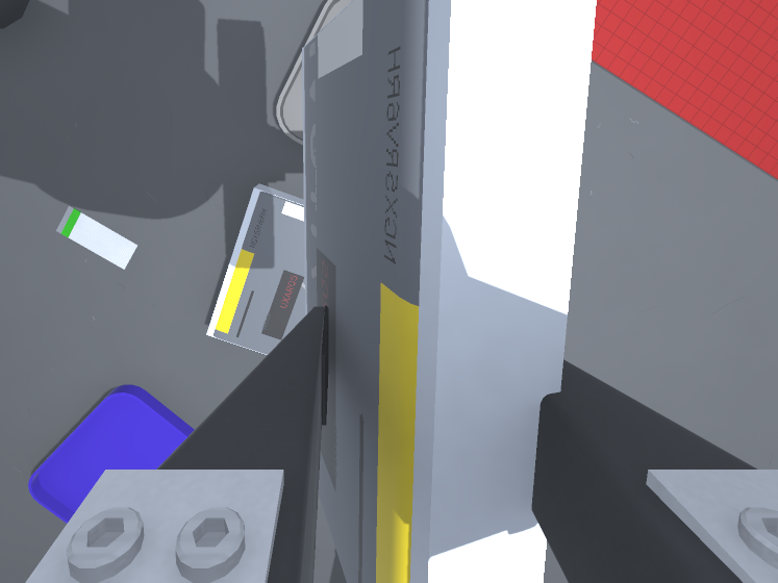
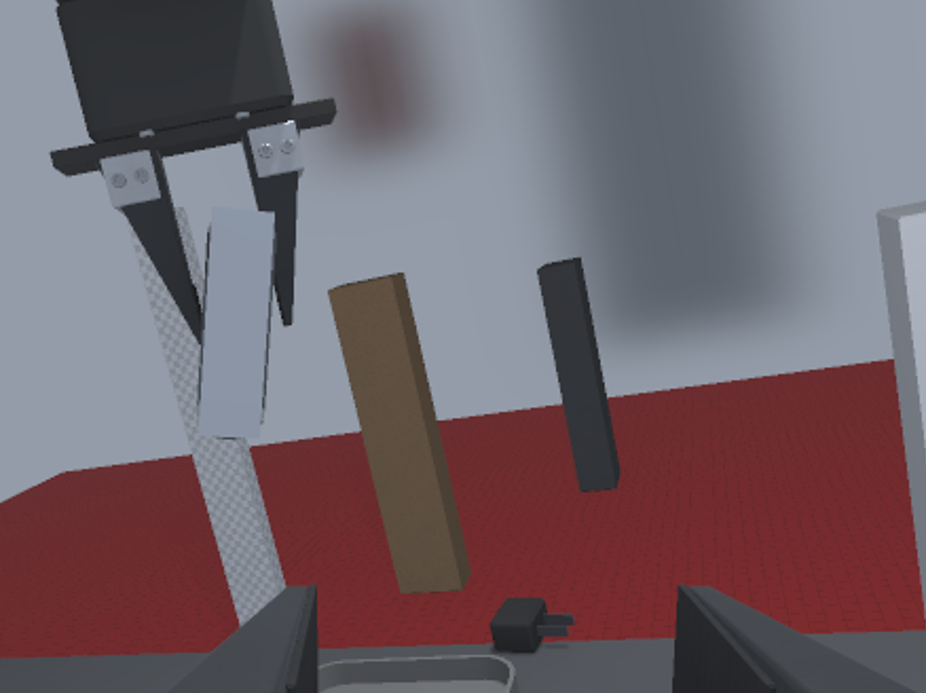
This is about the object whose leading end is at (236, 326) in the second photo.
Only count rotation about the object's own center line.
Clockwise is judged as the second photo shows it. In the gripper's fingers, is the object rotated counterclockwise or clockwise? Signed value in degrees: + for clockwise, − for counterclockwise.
+17

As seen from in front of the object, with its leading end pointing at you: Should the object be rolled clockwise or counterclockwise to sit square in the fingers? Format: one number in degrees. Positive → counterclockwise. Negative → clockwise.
+17
